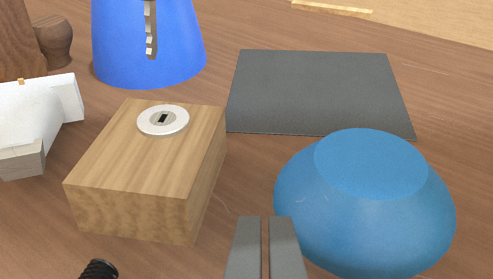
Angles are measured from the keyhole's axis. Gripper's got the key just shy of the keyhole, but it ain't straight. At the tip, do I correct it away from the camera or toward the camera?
Away

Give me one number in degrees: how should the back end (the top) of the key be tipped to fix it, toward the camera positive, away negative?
+8°

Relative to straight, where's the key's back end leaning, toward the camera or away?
It's leaning away from the camera.

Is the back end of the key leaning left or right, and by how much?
Right, 7°

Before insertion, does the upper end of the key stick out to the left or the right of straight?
right

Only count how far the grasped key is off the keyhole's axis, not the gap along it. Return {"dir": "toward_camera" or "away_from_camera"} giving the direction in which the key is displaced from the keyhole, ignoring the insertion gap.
{"dir": "away_from_camera"}

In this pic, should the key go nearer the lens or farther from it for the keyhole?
Nearer
